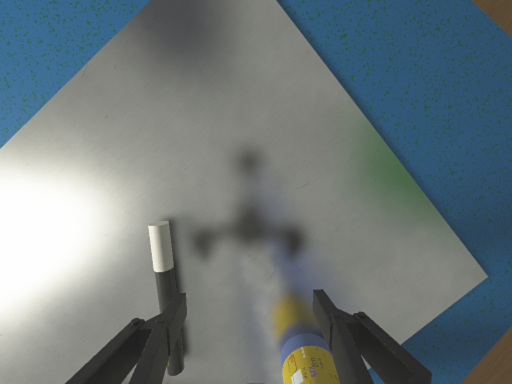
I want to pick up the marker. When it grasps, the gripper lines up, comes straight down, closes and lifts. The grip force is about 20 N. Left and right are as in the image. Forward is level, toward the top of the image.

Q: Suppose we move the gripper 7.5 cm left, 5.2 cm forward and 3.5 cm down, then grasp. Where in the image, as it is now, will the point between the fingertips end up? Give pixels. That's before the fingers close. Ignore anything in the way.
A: [161, 222]

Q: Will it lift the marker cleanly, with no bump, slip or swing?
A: Yes
